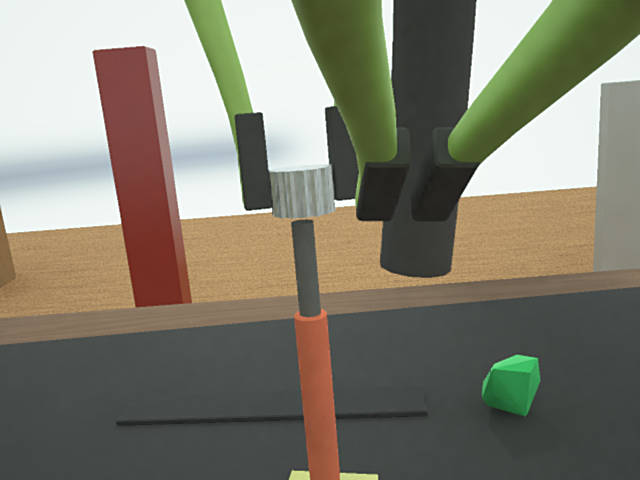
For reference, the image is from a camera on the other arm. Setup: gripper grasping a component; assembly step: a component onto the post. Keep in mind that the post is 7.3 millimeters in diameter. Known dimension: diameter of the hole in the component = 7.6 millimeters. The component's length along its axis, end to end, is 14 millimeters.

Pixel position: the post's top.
(302, 221)
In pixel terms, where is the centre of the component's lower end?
(304, 212)
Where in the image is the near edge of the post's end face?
(302, 224)
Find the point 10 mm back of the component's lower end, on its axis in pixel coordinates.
(301, 181)
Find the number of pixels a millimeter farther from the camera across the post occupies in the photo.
0.7
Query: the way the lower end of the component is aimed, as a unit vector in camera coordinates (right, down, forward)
[0.08, 0.97, 0.21]
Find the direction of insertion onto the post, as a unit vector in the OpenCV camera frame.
[0.08, 0.97, 0.25]
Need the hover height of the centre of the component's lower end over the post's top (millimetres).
2.7 mm
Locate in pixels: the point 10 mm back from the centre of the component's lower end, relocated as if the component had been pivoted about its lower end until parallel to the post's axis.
(301, 181)
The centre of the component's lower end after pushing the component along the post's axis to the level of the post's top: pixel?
(304, 220)
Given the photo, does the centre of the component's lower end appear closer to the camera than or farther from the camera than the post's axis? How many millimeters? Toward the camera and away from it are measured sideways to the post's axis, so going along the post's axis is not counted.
farther, 1.0 mm
